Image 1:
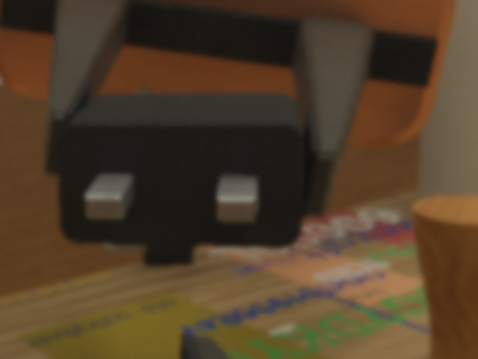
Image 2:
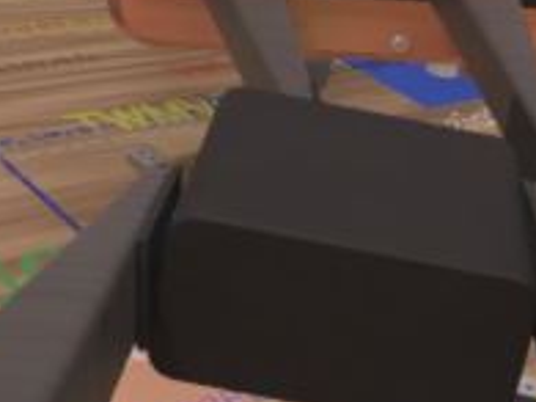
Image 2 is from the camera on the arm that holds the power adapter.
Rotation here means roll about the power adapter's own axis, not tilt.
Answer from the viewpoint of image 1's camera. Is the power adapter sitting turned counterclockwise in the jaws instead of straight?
Yes

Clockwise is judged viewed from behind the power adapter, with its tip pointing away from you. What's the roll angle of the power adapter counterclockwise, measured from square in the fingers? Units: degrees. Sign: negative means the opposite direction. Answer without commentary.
-9

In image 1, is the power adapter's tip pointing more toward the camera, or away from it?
Toward
